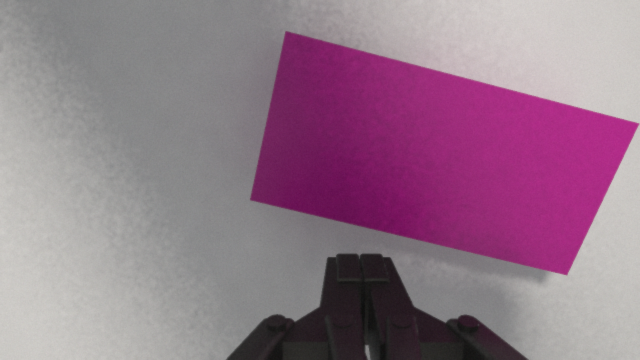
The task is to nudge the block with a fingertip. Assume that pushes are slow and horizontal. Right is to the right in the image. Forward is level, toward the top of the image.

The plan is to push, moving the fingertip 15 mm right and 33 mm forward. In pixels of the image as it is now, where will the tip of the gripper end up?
[413, 187]

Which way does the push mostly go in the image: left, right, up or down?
up

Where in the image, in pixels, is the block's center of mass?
[426, 151]

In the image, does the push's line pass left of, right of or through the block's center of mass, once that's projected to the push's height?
Through it

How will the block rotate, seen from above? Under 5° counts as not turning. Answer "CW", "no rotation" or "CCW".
no rotation
